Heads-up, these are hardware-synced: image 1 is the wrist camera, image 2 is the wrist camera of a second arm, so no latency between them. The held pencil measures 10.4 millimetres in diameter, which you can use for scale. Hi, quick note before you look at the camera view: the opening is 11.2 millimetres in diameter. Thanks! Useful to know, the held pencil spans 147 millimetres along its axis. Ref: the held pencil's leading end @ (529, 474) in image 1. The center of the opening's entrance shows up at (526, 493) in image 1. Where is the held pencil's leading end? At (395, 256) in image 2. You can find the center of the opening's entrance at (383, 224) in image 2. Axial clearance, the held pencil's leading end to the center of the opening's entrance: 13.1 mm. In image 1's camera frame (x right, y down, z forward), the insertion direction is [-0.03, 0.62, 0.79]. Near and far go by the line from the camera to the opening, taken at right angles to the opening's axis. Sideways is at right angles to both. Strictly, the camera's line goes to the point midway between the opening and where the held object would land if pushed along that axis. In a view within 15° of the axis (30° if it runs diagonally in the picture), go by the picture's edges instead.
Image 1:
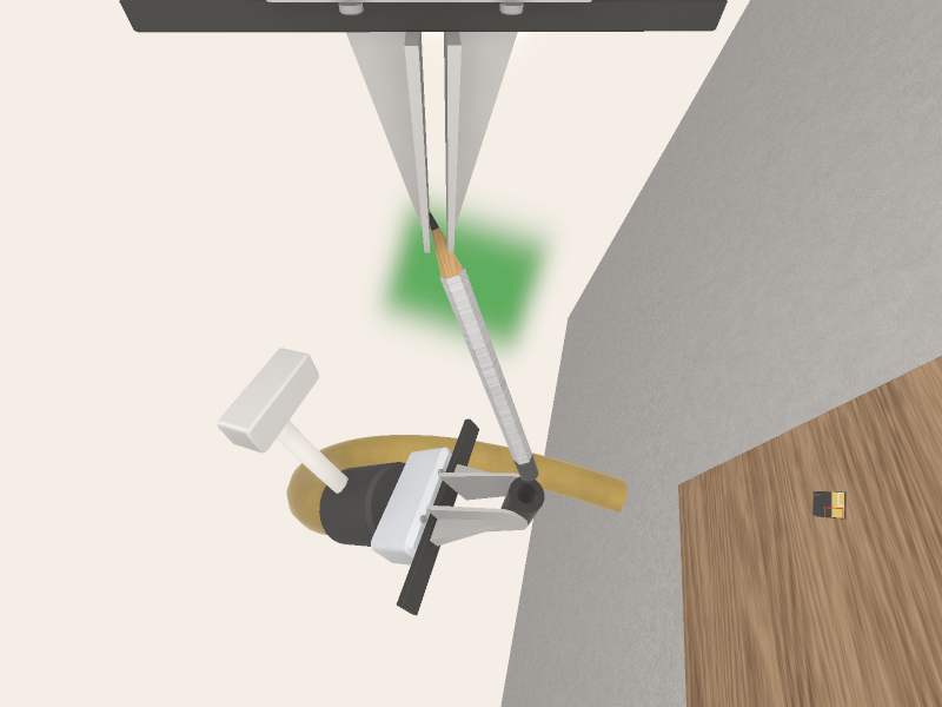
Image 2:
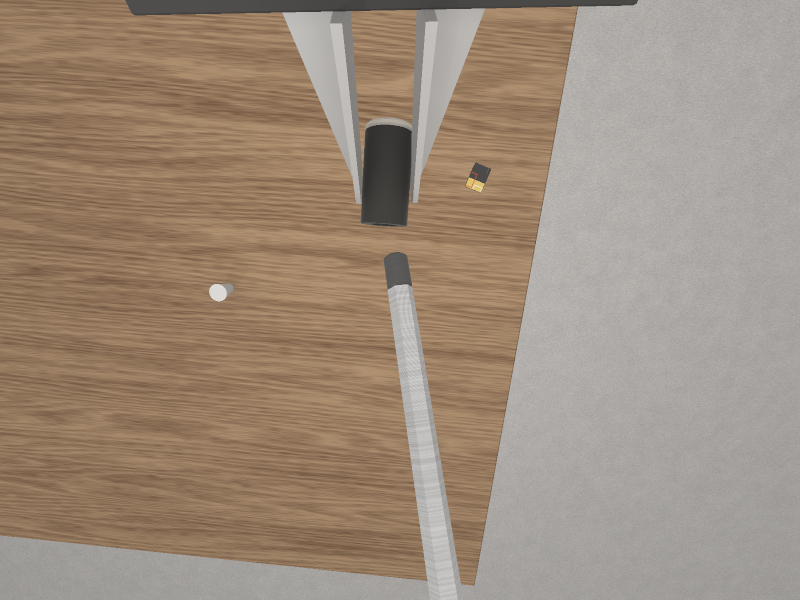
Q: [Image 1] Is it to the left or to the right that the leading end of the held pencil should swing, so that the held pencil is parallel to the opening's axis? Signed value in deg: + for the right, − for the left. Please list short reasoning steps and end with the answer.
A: Leading end at (529, 474)
50 mm back along its center line: (504, 408)
If it were straight, that would be at (549, 434)
The difference has a component of 53.2 px to the left
At about 2.23 px/mm, that's 53.2 / 2.23 = 23.9 mm
Its tail end leans asin(23.9 / 50) = 29° that way, so its leading end points to the right
Answer: -29
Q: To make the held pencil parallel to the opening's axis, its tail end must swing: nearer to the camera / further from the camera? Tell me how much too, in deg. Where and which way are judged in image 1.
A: nearer, 5°
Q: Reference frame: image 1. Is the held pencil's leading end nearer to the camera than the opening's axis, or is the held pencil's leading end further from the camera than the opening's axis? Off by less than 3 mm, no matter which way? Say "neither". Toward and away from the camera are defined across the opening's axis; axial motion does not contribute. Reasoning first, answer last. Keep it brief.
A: Image 1: leading end at (529, 474), opening at (526, 493)
Image 2: leading end at (395, 256), opening at (383, 224)
Let g be the gap along the axis, d the offset away from image 1's camera, and s the offset to the right in image 1
s ≈ -3.3 mm
In image 1 it looks 9.3 mm out along the axis: 0.36 g + 0.93 d + 0.02 s = 9.3
In image 2 it looks 12.9 mm out along the axis: 1.0 g + 0.02 d + 0.07 s = 12.9
Solving: g = 13.0 mm, d = 5.0 mm
Answer: further
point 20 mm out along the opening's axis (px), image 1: (533, 481)
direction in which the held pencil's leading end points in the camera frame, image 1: [0.34, 0.80, 0.50]
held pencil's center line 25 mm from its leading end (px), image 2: (403, 312)
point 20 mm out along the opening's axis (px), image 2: (381, 271)
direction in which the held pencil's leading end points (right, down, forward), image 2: [-0.13, -0.93, 0.33]
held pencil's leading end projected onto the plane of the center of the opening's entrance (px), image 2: (397, 225)
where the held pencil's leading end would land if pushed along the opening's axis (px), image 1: (525, 482)
